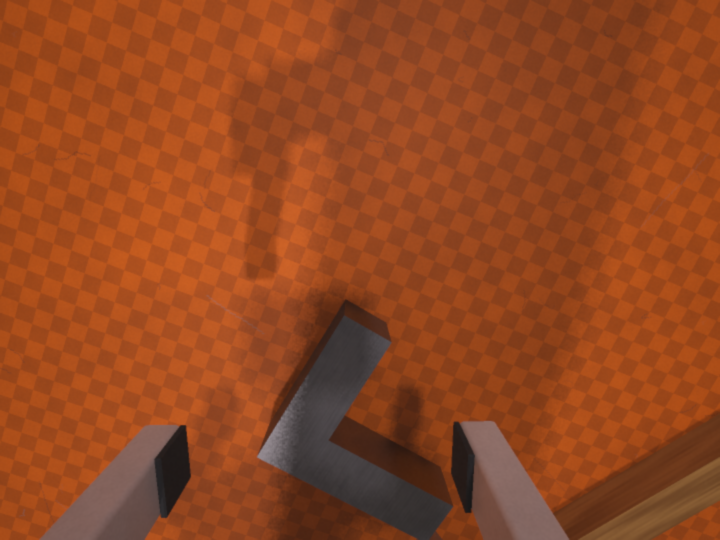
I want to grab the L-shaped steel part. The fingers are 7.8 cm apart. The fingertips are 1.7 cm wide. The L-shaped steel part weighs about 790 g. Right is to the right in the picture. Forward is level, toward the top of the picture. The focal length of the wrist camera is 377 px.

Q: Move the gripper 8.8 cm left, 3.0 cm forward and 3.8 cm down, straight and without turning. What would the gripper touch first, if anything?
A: Nothing

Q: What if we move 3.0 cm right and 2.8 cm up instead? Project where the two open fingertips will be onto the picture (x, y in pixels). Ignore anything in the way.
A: [271, 529] and [614, 523]

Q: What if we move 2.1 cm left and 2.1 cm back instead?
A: [123, 512] and [379, 508]
